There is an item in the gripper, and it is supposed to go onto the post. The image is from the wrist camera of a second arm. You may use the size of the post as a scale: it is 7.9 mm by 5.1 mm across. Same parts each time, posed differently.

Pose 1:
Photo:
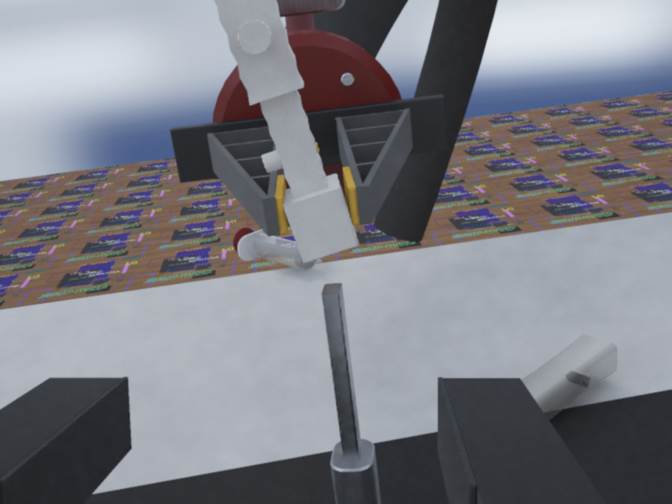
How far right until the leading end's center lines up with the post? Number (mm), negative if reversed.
-1.0
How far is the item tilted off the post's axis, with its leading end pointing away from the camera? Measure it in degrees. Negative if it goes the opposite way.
-2
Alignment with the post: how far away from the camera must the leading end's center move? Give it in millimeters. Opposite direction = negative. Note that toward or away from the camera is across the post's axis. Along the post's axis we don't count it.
-0.9
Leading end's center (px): [329, 244]
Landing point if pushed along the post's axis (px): [335, 287]

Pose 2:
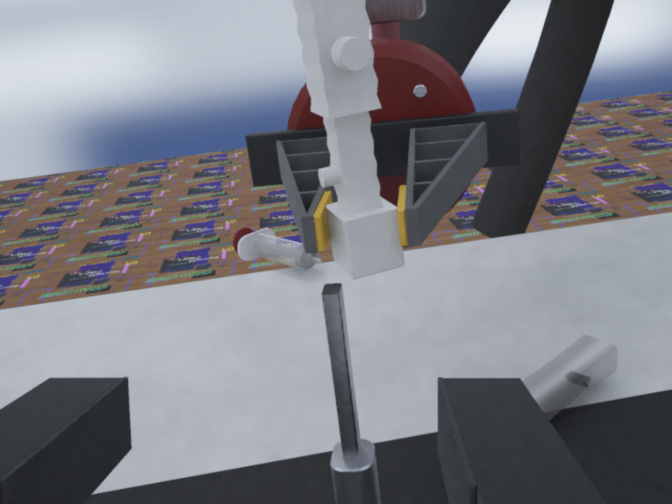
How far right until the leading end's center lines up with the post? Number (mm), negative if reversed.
-11.0
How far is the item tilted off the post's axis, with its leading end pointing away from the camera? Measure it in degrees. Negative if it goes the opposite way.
+1
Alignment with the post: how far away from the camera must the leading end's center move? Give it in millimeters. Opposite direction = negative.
-2.5
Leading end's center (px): [368, 262]
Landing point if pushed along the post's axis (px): [370, 281]

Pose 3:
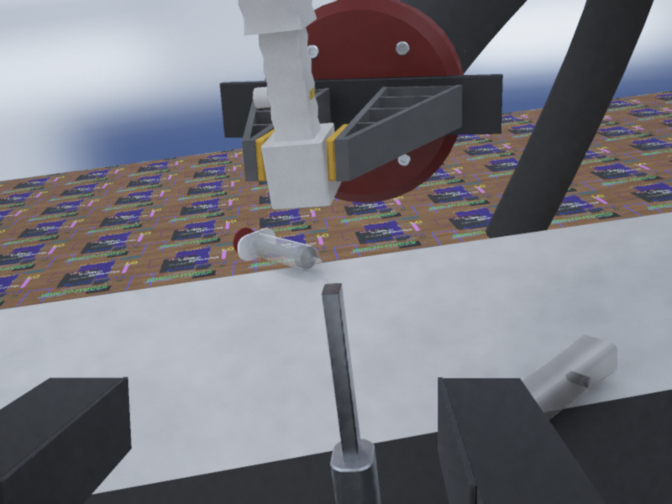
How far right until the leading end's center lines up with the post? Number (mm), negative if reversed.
+3.2
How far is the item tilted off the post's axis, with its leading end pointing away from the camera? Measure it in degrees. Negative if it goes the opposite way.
+4
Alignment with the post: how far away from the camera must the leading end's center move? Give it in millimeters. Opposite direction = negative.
+1.9
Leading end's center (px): [307, 195]
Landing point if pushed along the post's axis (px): [320, 292]
